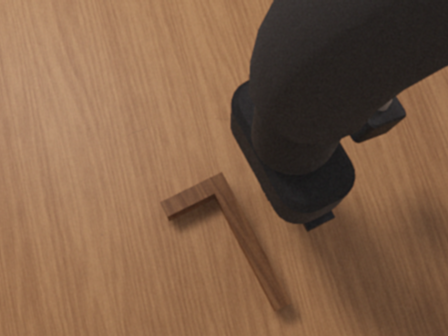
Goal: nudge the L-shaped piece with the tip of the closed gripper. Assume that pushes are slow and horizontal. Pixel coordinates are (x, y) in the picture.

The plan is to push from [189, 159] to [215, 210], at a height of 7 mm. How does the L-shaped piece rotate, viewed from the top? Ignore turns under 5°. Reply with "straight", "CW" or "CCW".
straight
